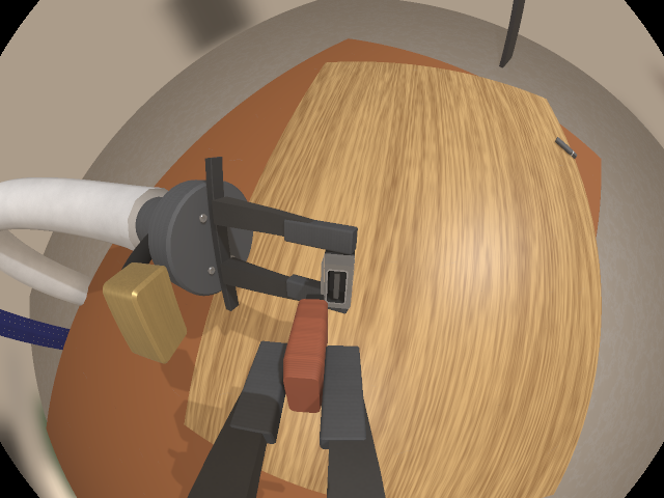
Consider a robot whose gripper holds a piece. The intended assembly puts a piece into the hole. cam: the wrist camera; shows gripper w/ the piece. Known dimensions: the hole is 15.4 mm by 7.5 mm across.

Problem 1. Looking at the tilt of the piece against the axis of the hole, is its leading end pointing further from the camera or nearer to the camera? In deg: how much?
further, 3°
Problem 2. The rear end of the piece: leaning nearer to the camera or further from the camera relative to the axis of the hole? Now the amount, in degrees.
nearer, 3°
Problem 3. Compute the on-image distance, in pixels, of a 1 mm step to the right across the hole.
2.4
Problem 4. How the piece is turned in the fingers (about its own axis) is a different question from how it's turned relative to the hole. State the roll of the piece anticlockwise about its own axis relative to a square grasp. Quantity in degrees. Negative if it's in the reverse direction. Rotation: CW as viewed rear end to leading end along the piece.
0
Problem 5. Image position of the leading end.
[315, 308]
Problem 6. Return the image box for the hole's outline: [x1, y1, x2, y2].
[326, 270, 346, 303]
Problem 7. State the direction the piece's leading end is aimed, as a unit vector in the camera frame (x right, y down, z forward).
[0.03, -0.36, 0.93]
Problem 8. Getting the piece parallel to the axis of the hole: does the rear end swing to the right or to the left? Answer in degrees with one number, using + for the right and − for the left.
-4
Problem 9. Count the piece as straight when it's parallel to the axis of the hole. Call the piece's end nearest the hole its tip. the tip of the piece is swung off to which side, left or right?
left
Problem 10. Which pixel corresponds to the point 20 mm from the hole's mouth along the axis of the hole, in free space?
[331, 318]
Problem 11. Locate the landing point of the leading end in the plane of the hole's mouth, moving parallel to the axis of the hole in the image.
[316, 305]
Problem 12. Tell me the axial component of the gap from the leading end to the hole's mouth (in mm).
2.8 mm
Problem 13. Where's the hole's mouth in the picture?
[336, 287]
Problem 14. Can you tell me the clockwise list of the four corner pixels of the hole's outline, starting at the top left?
[327, 270], [346, 272], [344, 303], [326, 301]
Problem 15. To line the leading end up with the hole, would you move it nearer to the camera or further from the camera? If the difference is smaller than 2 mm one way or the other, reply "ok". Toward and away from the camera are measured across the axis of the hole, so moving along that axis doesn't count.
nearer
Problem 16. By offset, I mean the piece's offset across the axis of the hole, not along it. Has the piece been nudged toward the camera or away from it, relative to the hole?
Away from it
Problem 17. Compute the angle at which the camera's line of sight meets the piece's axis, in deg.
36°
